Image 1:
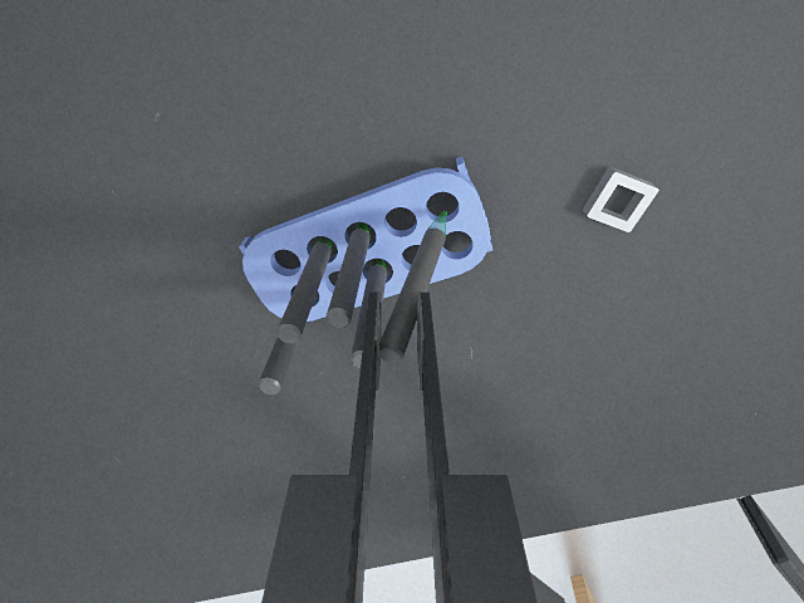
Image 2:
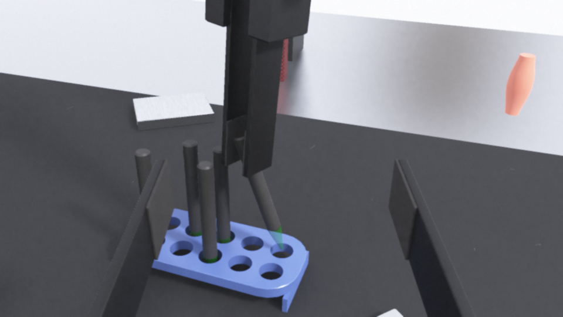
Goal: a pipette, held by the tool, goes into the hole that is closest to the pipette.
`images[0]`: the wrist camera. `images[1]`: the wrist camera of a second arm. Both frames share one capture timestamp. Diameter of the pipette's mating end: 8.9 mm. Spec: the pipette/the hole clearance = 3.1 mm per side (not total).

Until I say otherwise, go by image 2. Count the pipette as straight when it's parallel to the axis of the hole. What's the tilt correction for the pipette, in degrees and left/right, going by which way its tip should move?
17.4° left

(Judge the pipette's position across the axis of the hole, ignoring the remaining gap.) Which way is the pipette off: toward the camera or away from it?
Toward the camera, 1 mm.

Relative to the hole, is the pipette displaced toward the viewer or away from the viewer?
Toward the viewer
